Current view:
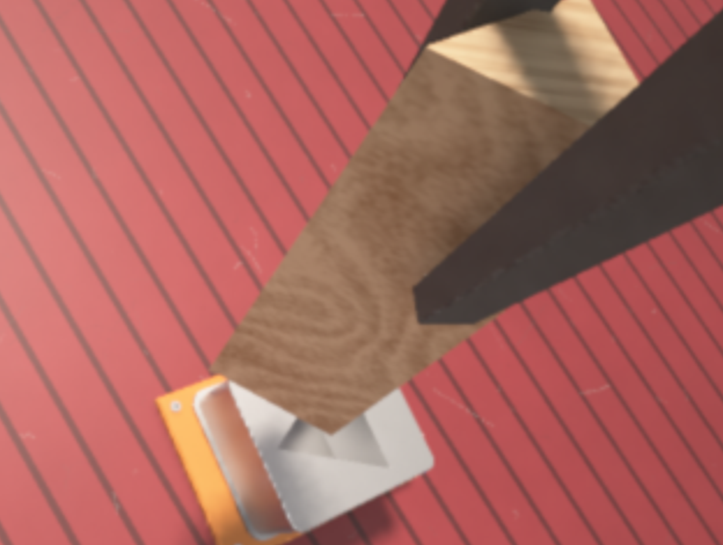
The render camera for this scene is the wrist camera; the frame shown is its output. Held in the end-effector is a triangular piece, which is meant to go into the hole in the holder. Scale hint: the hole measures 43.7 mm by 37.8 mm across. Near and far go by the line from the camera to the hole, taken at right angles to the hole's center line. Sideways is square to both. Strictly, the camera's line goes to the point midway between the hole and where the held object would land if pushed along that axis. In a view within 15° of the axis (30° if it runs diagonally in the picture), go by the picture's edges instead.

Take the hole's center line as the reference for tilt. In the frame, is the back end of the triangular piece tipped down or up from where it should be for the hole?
up

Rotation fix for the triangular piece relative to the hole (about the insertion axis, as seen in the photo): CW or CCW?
CCW

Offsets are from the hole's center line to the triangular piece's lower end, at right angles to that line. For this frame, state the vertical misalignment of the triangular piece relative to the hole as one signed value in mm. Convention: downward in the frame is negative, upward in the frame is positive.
+20 mm

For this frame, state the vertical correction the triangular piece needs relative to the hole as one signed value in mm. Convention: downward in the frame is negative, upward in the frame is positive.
-20 mm

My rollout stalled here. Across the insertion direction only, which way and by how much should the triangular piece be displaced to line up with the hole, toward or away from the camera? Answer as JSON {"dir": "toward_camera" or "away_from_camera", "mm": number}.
{"dir": "away_from_camera", "mm": 37}
